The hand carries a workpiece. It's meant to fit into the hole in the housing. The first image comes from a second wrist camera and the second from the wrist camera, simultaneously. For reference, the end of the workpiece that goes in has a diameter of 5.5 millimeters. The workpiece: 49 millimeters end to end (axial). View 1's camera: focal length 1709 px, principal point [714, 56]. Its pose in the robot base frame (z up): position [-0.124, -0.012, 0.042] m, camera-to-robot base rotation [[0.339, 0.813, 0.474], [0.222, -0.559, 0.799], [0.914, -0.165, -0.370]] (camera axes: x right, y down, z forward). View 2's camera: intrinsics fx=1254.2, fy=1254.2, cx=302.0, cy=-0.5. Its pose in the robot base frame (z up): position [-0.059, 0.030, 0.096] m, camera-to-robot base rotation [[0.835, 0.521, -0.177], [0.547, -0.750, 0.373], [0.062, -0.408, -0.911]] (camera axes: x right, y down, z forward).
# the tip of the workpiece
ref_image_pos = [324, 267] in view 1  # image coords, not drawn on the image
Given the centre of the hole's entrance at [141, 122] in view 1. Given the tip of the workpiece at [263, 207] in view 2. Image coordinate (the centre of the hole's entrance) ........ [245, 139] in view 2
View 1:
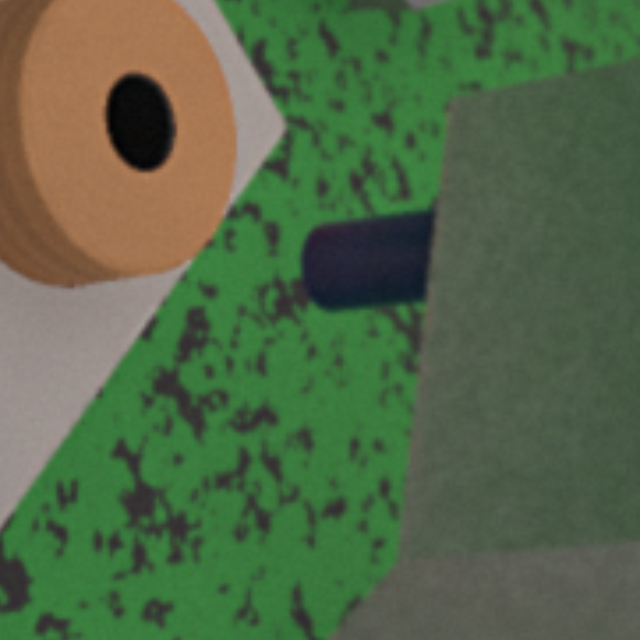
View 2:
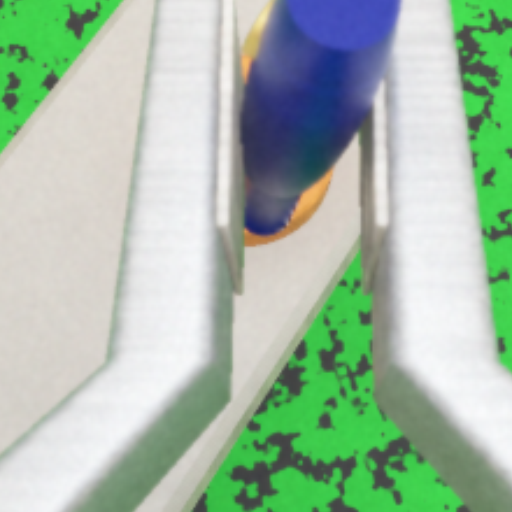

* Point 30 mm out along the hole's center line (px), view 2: [253, 33]
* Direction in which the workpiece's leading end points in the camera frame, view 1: [-0.94, 0.14, 0.32]

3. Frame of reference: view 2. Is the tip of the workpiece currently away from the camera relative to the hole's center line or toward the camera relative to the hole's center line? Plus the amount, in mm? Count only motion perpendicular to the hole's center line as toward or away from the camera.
Toward, 11.1 mm
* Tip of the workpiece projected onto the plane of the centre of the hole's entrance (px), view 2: [259, 243]
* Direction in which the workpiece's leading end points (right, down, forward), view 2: [-0.13, 0.41, 0.91]
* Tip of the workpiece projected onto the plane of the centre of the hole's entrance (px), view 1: [133, 295]

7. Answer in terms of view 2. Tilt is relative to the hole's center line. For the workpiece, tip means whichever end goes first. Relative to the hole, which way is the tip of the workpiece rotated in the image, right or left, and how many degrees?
Left, 4 degrees
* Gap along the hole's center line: 14.5 mm
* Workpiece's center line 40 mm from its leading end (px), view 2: [323, 50]

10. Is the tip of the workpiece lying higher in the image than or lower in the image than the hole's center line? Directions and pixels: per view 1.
Lower

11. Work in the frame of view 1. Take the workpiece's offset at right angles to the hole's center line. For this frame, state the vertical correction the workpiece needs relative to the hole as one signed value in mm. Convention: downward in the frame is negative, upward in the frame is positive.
+10.9 mm
